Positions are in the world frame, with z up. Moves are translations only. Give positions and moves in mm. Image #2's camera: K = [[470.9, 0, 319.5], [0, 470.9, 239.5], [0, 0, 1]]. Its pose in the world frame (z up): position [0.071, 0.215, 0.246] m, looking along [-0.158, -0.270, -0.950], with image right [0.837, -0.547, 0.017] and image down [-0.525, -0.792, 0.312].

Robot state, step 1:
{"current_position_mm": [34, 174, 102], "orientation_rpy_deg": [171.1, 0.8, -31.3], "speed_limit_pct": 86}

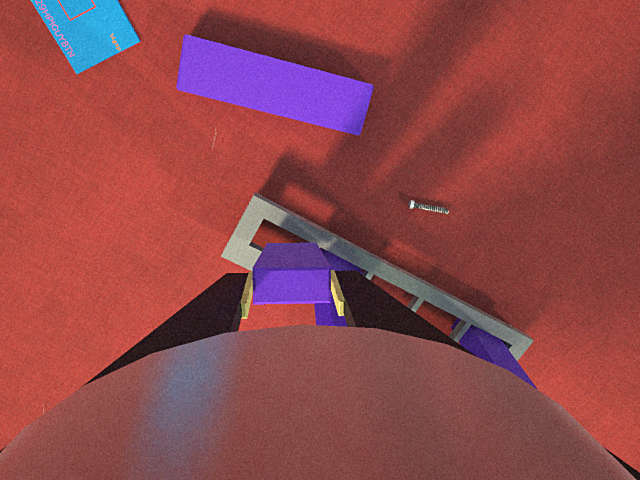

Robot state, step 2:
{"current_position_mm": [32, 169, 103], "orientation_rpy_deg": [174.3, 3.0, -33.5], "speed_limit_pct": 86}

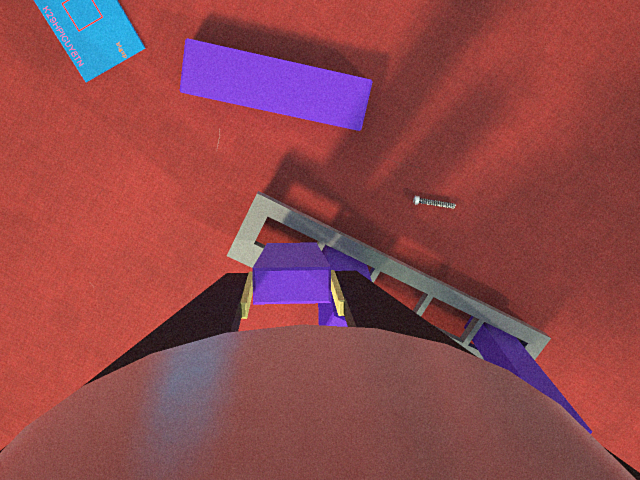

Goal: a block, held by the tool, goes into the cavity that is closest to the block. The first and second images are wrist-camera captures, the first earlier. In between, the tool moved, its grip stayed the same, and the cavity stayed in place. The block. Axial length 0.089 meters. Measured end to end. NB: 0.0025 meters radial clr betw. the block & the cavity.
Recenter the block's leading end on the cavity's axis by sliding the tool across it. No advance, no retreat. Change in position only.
[0, 5, 0]
